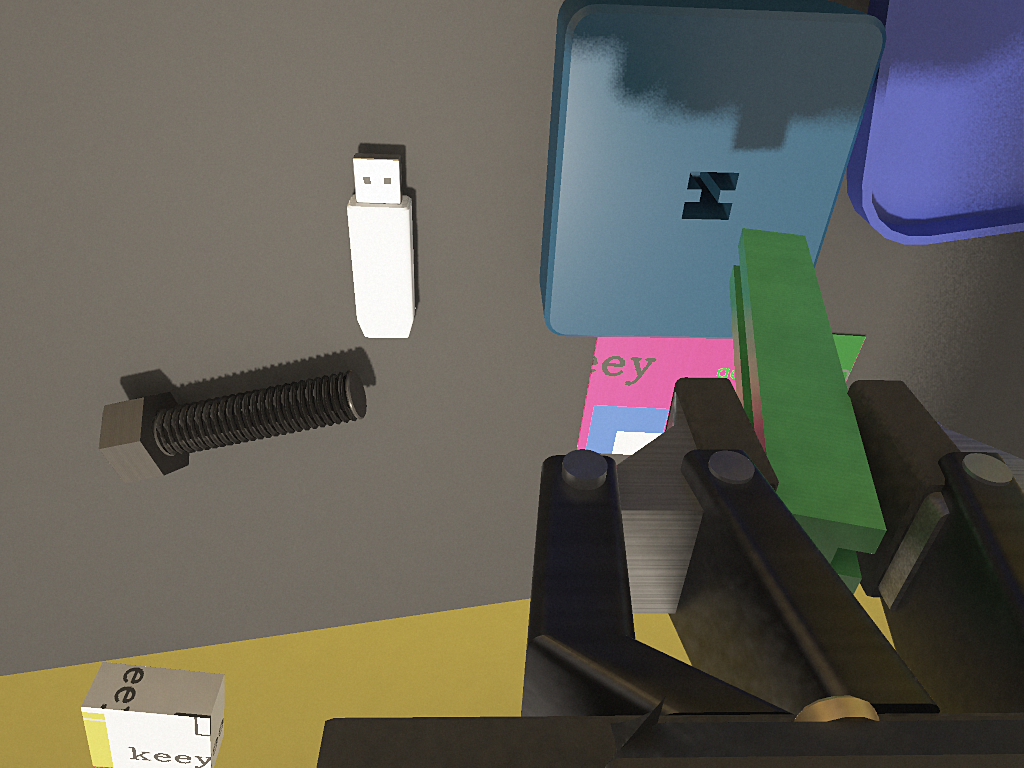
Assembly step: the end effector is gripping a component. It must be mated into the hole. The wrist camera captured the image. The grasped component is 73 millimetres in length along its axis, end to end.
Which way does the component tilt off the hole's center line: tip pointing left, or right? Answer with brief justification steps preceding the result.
Tip at (766,259)
50 mm back along its center line: (791,422)
If it were straight, that would be at (887,426)
The difference has a component of 91.1 px left
At about 7.47 px/mm, that's 91.1 / 7.47 = 12.2 mm
Its back end leans asin(12.2 / 50) = 14° that way, so its tip points right
Answer: Right
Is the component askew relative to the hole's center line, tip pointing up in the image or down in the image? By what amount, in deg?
0°
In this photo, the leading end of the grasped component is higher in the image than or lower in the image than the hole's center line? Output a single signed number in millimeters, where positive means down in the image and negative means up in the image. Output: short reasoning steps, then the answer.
Tip at (766,259), hole at (709,196)
Gap along the axis ≈ 45.8 mm
Pushed straight in, it lands at (705,175)
Its miss has a component of 20.9 px up in the image
Scale that way ≈ 4.06 px/mm
Offset = 20.9 / 4.06 = 5.1 mm
Answer: -5.1
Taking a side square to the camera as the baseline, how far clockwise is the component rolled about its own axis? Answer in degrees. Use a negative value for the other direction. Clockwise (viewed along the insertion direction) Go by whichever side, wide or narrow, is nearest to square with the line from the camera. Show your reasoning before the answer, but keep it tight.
Across its tip, its midline runs from (735,255) to (796,263)
Square to the camera, that would run from (735,265) to (797,253)
So it's rolled about 21° clockwise
Answer: 21
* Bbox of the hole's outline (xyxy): [682, 171, 738, 219]
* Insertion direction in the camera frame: [-0.03, -0.58, 0.81]
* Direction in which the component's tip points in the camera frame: [0.21, -0.57, 0.79]
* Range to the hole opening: 18.7 cm
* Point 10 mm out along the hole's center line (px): (720,211)
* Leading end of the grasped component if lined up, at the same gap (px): (770,283)
